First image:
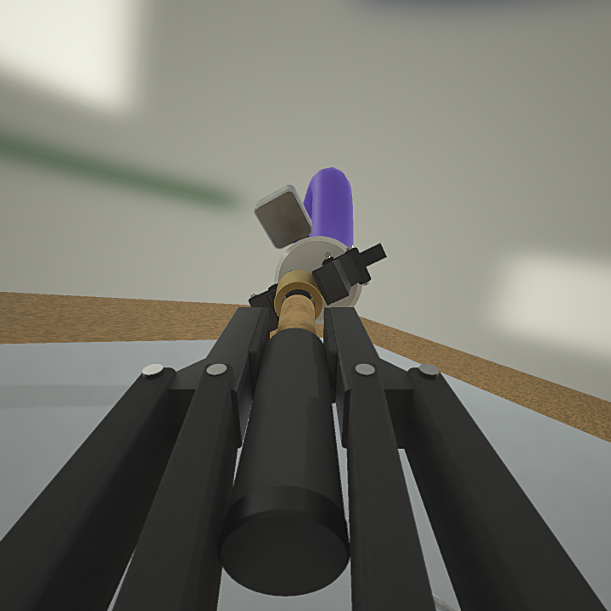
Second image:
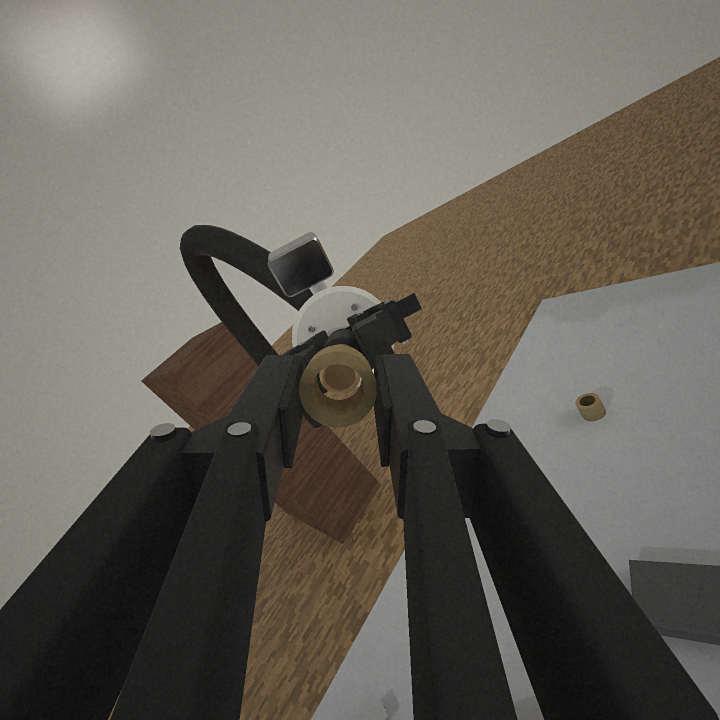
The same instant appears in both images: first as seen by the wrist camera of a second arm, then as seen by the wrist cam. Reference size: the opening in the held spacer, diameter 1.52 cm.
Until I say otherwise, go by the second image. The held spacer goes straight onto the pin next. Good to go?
Yes. It's lined up and straight, so push it straight on.
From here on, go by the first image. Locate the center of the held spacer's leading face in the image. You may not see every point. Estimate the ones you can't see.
(298, 304)
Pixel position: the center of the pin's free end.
(297, 308)
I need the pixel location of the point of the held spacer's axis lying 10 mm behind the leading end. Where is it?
(298, 297)
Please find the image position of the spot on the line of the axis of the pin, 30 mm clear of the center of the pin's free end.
(299, 287)
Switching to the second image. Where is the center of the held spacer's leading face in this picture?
(339, 378)
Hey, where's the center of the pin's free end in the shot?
(339, 375)
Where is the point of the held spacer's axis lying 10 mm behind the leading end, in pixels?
(338, 383)
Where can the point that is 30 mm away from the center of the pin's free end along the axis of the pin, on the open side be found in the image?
(337, 394)
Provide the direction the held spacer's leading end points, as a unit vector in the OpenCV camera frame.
[-0.04, -0.14, 0.99]
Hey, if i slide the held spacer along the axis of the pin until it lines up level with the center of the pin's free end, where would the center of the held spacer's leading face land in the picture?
(339, 375)
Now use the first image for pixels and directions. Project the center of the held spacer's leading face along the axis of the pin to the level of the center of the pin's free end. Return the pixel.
(298, 308)
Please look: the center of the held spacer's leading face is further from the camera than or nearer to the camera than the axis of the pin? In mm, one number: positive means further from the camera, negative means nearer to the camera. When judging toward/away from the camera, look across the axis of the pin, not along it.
0.0
